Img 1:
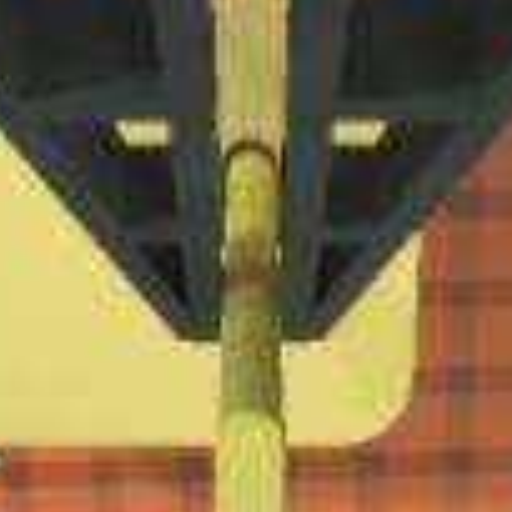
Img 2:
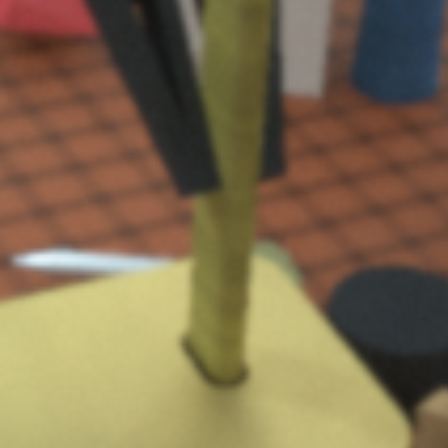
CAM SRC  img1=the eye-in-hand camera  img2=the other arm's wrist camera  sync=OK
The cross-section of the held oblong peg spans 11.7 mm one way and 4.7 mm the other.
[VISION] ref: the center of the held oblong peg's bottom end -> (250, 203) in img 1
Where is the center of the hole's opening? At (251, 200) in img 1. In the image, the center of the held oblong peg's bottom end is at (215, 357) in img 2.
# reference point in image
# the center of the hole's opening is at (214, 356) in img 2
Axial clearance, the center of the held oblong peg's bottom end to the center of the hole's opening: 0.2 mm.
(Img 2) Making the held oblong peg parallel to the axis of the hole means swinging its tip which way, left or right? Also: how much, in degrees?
0°
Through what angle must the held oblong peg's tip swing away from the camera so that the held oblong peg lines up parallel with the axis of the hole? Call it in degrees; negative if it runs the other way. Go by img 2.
0
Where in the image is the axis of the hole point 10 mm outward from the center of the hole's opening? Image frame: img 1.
(251, 227)
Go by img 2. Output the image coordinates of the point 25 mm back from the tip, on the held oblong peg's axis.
(224, 207)
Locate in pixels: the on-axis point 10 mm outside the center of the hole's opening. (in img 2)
(217, 299)
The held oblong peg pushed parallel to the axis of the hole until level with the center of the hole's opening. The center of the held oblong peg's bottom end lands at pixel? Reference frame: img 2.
(214, 357)
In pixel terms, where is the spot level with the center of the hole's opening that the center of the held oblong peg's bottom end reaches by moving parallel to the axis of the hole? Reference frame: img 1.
(250, 203)
